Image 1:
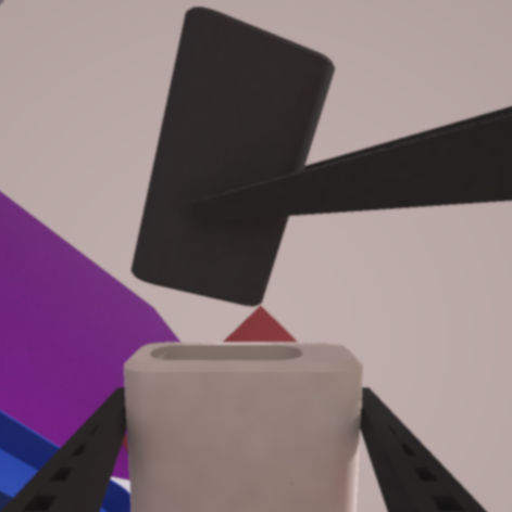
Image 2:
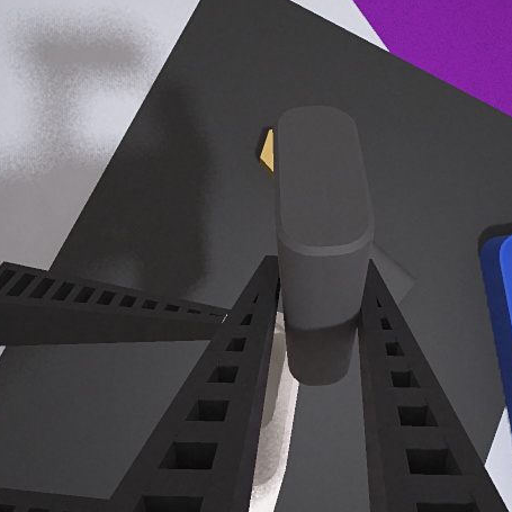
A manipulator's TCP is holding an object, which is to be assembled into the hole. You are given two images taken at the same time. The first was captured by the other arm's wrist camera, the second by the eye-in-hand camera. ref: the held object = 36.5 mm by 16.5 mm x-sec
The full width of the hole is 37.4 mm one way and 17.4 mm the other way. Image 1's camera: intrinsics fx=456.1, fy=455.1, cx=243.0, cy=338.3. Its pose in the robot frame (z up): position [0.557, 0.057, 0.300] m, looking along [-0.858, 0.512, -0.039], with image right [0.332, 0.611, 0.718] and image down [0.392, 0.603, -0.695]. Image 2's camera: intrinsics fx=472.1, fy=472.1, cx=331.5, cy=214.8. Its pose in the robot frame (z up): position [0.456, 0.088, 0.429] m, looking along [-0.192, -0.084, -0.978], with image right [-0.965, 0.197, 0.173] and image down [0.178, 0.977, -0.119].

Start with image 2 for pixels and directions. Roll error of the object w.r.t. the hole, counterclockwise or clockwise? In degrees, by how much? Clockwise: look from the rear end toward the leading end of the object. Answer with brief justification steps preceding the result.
Across its leading end, its midline runs from (290, 323) to (341, 319)
Matched to the hole, that would run from (290, 318) to (341, 324)
So it's rolled about 12° counterclockwise
=> Counterclockwise, 12°
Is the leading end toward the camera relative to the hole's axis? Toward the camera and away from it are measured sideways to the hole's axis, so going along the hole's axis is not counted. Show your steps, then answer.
Image 2: leading end at (315, 321), hole at (251, 368)
Image 1: leading end at (197, 288), hole at (226, 351)
Let g be the gap along the axis, d the offset away from image 2's camera, and s the offset to the right in image 2
s ≈ 14.9 mm
In image 2 it looks 14.5 mm out along the axis: 0.58 g + 0.81 d - 0.07 s = 14.5
In image 1 it looks 17.6 mm out along the axis: 0.98 g + 0.01 d + 0.22 s = 17.6
Solving: g = 14.5 mm, d = 8.8 mm
=> No
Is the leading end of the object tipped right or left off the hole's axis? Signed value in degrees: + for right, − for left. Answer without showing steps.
7
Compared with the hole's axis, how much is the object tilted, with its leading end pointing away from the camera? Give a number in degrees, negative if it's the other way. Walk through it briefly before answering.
If it were straight, the object would be seen about 42° from end-on
It's seen about 26° from end-on
Its rear end leans 42 - 26 = 16° toward the camera, so its leading end points away from the camera
=> 16
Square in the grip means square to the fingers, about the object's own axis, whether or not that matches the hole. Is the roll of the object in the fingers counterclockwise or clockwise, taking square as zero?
Counterclockwise
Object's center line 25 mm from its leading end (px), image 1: (221, 196)
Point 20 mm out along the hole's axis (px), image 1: (226, 270)
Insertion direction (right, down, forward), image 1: [0.00, 0.98, 0.19]
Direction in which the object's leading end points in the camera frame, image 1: [-0.28, 0.91, 0.31]
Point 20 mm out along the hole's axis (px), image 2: (259, 321)
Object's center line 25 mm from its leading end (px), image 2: (317, 274)
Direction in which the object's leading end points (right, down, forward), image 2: [-0.04, 0.62, 0.78]
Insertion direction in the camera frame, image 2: [-0.20, 0.80, 0.57]
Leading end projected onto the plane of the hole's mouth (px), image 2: (307, 354)
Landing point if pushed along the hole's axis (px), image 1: (198, 340)
